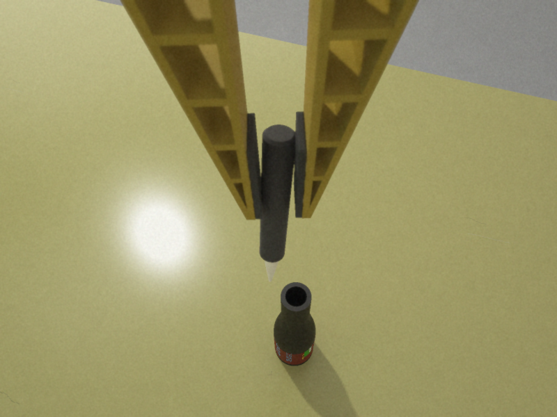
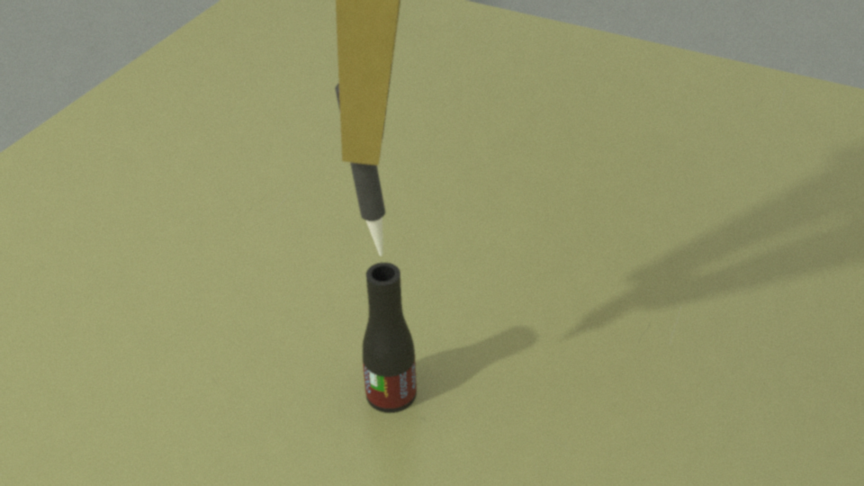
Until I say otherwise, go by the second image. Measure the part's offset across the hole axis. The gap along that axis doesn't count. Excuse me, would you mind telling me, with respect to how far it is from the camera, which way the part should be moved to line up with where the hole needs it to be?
Farther from the camera
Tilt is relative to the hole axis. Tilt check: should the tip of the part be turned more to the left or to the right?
left
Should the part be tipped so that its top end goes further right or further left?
right
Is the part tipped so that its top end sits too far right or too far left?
left
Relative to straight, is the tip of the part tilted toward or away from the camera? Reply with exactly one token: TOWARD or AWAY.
TOWARD
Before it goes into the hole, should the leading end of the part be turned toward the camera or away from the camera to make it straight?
away
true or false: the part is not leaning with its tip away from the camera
true
